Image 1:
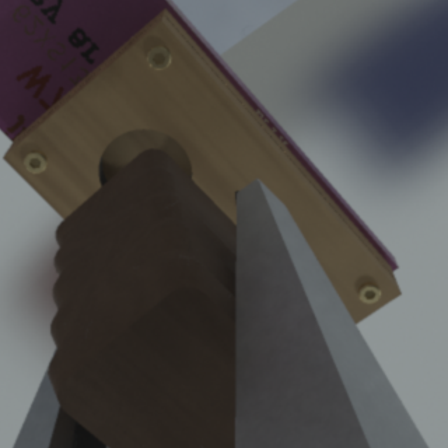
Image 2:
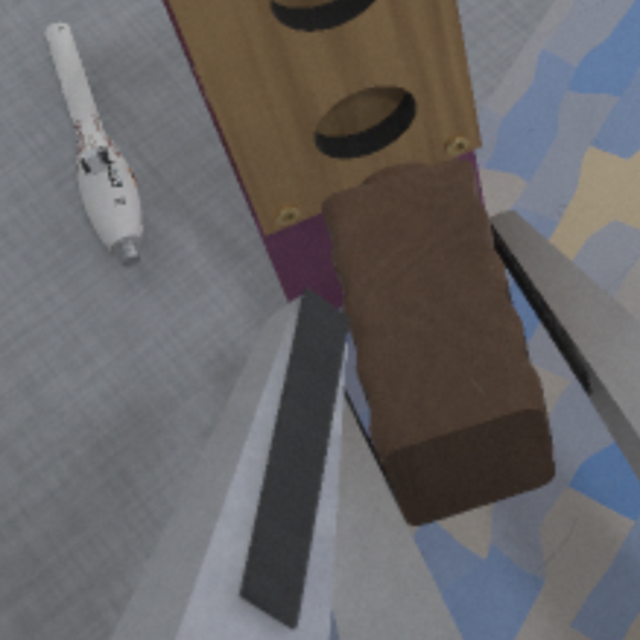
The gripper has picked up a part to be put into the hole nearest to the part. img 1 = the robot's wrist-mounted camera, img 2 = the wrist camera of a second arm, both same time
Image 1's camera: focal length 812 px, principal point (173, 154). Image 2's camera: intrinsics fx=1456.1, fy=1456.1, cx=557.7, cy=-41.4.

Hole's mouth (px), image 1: (145, 173)
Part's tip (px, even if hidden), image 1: (147, 222)
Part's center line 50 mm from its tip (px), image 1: (175, 367)
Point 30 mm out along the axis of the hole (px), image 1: (132, 234)
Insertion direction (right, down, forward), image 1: [0.05, -0.37, 0.93]
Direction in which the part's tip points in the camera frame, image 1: [-0.11, -0.34, 0.93]
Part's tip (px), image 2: (399, 194)
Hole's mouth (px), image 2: (366, 123)
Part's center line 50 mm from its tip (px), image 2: (462, 432)
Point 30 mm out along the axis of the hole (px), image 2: (421, 244)
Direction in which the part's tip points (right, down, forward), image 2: [-0.28, -0.66, 0.70]
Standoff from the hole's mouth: 20.2 mm
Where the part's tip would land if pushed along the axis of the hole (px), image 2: (363, 114)
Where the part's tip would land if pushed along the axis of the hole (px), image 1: (154, 182)

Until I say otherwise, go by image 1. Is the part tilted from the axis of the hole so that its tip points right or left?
Left

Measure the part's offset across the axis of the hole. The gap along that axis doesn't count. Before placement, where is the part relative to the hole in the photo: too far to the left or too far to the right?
It's too far to the right.

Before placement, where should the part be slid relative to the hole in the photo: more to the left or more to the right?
It should be slid more to the left.

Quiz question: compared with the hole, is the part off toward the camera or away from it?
Away from it

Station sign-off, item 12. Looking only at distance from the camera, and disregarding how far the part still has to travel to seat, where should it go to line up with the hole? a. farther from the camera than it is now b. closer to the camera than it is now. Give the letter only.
b

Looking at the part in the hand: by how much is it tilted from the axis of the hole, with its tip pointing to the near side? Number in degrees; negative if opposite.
-3.1

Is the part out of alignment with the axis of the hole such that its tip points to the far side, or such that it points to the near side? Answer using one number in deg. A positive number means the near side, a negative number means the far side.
-3.1
